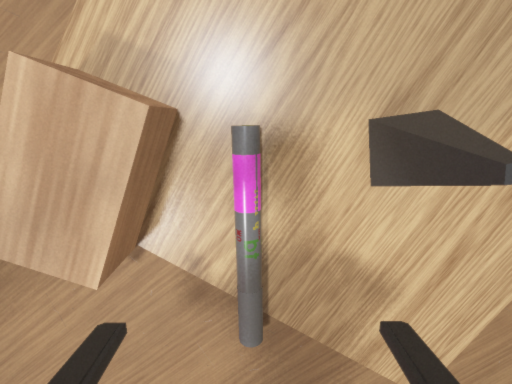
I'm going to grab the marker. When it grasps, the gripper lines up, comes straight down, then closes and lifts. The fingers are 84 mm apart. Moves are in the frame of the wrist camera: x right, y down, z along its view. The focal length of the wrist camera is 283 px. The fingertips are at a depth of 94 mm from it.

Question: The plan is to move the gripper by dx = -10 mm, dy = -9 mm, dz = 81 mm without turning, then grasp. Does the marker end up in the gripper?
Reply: Yes
